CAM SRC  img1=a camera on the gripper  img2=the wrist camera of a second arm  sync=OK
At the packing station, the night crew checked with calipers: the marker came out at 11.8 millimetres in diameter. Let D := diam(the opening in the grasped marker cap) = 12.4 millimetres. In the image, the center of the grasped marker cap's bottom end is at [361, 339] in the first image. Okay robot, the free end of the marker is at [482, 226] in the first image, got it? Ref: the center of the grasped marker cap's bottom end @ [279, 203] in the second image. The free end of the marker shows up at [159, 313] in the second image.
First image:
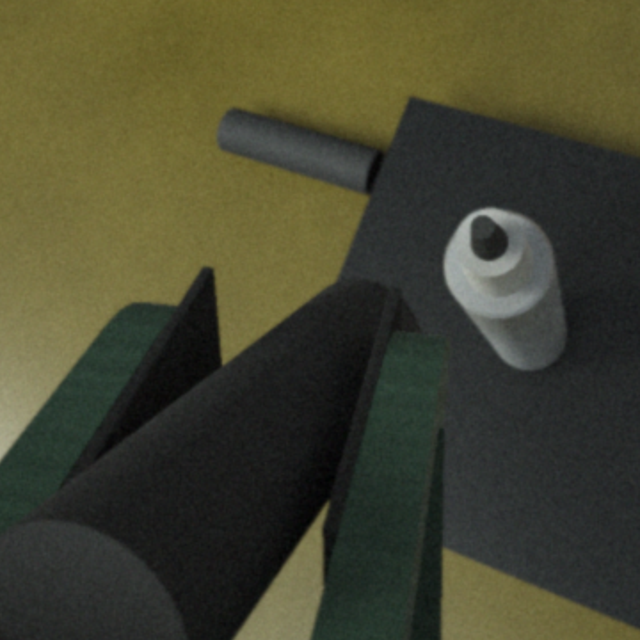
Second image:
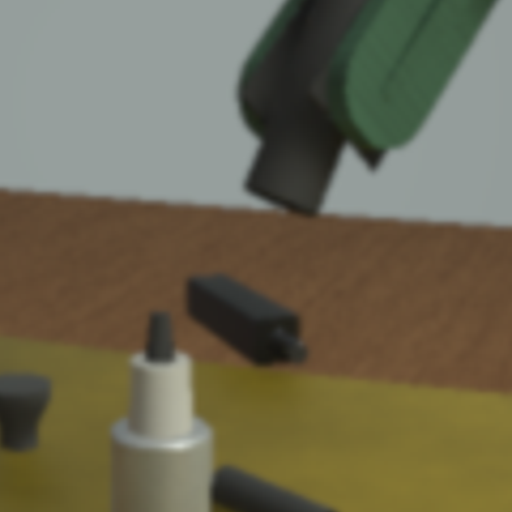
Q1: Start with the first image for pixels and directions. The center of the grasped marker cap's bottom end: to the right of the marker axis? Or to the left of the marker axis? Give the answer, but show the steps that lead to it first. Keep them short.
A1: Bottom at [361, 339], marker at [482, 226]
Gap along the axis ≈ 19.1 mm
Pushed straight on, it lands at [397, 360]
Its miss has a component of 85.2 px to the left
Scale that way ≈ 7.11 px/mm
Offset = 85.2 / 7.11 = 12.0 mm
Final answer: left
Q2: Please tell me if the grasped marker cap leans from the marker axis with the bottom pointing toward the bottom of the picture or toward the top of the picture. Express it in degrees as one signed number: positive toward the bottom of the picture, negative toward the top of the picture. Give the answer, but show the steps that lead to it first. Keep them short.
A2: Bottom at [361, 339]
30 mm back along its center line: [245, 461]
If it were straight, that would be at [269, 286]
The difference has a component of 170.5 px toward the bottom of the picture
At about 12.59 px/mm, that's 170.5 / 12.59 = 13.5 mm
Its rear end leans asin(13.5 / 30) = 27° that way, so its bottom points toward the top of the picture
Final answer: -27
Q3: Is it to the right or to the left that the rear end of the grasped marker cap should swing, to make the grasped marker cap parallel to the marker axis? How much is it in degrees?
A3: right, 4 degrees
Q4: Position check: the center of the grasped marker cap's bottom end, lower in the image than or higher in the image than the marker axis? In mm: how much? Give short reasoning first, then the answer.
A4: Bottom at [361, 339], marker at [482, 226]
Gap along the axis ≈ 19.1 mm
Pushed straight on, it lands at [397, 360]
Its miss has a component of 130.7 px toward the bottom of the picture
Scale that way ≈ 7.14 px/mm
Offset = 130.7 / 7.14 = 18.3 mm
Final answer: lower, 18.3 mm
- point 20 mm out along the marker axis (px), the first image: [462, 181]
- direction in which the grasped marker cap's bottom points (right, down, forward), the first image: [0.22, -0.12, 0.97]
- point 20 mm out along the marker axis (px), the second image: [159, 203]
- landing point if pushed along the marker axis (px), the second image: [278, 306]
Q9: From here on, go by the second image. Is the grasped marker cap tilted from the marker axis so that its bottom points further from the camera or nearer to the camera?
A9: nearer
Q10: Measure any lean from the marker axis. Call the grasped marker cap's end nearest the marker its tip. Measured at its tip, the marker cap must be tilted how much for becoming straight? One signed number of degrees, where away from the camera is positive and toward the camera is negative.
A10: +17°
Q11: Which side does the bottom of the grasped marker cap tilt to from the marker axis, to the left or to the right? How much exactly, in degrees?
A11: left, 22 degrees
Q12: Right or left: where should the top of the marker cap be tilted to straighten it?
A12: left
